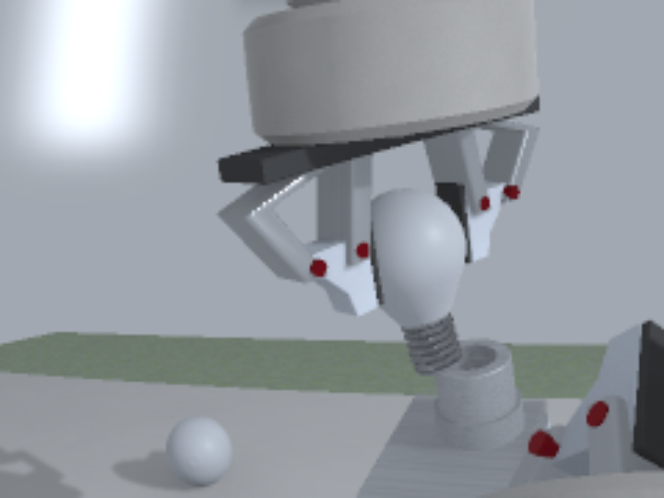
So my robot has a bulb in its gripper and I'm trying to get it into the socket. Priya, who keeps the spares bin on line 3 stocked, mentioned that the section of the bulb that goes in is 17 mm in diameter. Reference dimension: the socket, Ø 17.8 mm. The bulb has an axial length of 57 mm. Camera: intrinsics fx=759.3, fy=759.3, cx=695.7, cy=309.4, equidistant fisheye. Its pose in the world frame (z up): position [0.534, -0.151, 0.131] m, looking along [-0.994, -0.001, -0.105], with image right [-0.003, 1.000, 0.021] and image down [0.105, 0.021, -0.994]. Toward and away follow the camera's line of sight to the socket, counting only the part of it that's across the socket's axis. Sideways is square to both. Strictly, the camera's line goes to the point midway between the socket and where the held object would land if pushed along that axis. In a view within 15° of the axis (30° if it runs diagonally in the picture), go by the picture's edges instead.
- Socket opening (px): (471, 357)
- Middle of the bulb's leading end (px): (439, 365)
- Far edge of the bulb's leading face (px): (439, 356)
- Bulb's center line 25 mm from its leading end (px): (417, 291)
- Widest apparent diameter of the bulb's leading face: 48 px
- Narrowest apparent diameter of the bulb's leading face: 18 px
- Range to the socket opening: 26.5 cm
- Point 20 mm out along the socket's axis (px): (464, 304)
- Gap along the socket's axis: 9 mm
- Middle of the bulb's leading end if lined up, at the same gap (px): (468, 334)
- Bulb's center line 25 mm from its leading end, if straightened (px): (429, 292)
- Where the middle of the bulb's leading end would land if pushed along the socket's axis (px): (443, 388)
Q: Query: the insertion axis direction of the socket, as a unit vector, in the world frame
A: [-0.33, 0.00, -0.94]
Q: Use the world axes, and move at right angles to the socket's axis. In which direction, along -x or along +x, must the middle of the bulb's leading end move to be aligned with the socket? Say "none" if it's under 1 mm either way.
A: -x
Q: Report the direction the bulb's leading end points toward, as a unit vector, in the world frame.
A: [-0.27, 0.17, -0.95]
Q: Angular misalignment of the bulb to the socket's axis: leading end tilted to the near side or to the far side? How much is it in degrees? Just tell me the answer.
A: 7° to the near side
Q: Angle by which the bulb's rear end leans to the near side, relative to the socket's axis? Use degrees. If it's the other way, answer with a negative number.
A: -7
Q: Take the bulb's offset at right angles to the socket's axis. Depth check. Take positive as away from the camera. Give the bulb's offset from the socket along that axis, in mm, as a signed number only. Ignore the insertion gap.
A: -19
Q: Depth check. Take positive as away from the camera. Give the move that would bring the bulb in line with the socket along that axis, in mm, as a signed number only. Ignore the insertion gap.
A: +19
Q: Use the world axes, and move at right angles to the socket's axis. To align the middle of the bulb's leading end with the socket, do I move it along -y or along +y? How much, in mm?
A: 4 mm +y
